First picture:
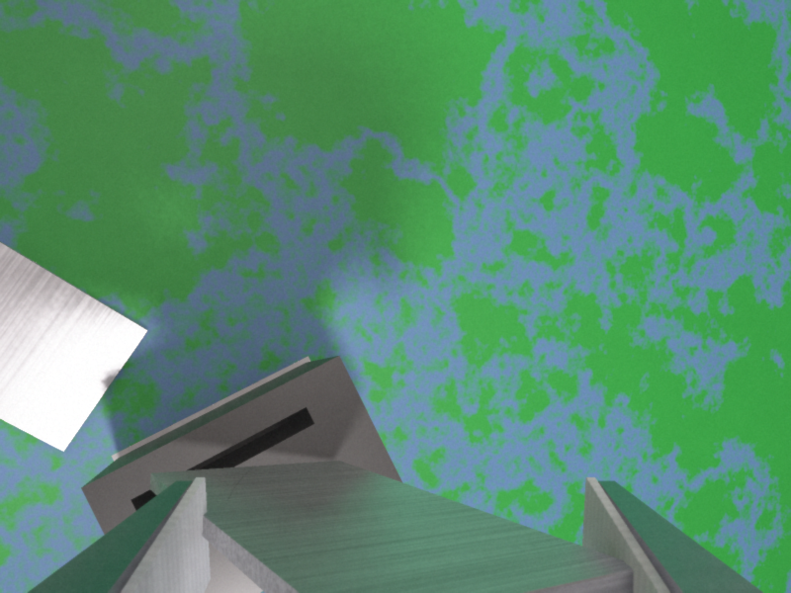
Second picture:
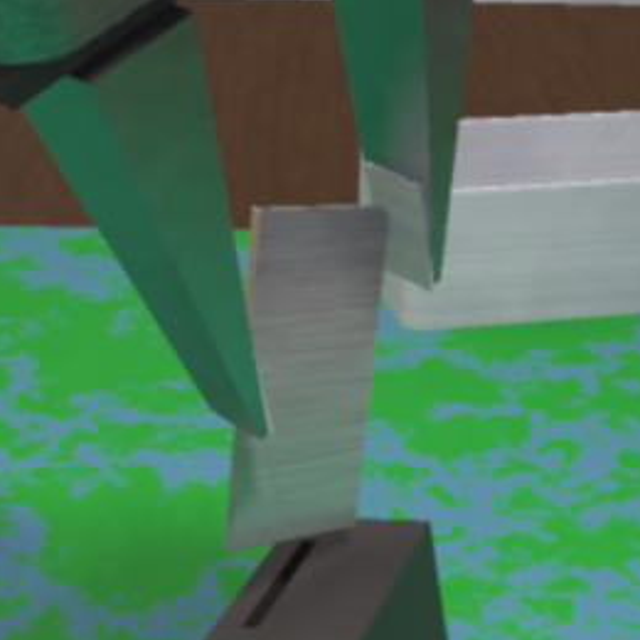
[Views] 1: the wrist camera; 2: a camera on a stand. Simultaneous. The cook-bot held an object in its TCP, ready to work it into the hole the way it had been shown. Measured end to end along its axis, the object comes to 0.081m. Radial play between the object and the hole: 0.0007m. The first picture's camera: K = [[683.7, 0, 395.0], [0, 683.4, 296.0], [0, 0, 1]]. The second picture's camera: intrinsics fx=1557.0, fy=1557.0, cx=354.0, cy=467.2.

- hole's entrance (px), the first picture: (226, 460)
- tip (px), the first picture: (251, 473)
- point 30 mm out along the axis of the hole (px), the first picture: (229, 478)
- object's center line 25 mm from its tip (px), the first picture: (300, 498)
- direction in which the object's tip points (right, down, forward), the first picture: [-0.52, 0.04, 0.85]
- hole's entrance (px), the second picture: (281, 581)
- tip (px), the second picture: (292, 537)
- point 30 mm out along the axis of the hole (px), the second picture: (259, 474)
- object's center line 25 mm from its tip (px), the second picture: (301, 440)
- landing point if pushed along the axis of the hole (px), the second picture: (299, 575)
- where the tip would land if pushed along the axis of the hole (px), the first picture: (248, 466)
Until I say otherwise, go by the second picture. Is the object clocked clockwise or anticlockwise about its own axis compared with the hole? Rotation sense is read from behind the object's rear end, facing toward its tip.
clockwise
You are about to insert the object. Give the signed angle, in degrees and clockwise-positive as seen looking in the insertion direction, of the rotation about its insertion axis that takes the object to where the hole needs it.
-28°
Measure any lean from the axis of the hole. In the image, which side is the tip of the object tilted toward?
Left
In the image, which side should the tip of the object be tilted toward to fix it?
Right
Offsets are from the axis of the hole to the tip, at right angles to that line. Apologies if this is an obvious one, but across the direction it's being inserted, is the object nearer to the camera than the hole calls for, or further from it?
further
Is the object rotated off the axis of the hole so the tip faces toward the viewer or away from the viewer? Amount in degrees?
7° toward
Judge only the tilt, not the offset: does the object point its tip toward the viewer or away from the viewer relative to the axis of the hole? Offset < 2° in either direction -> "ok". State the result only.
toward
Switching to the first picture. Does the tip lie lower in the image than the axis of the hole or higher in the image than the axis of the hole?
lower
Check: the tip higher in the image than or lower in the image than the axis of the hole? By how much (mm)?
2 mm lower
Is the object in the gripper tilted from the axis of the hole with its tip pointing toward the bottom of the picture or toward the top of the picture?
up
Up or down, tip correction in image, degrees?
Down 4°
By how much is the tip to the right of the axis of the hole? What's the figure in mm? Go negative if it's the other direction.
5
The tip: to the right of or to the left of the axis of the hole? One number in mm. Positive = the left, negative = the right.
-5
